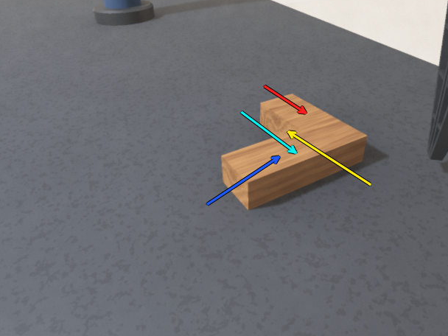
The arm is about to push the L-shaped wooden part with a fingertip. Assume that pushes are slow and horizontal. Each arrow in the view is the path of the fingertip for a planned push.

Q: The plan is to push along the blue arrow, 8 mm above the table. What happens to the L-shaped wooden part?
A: It slides along with almost no turn.
